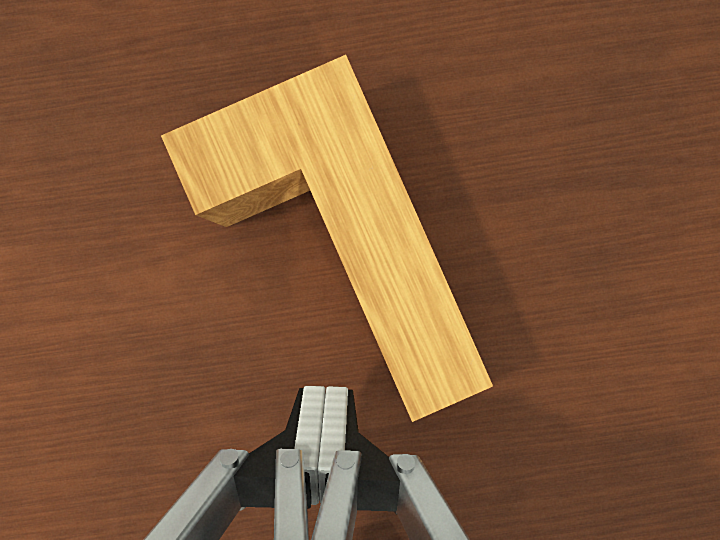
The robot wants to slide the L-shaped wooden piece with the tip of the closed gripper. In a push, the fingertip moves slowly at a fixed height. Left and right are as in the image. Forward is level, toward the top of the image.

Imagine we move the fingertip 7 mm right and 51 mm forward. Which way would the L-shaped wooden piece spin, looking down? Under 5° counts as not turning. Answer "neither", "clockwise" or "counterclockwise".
counterclockwise
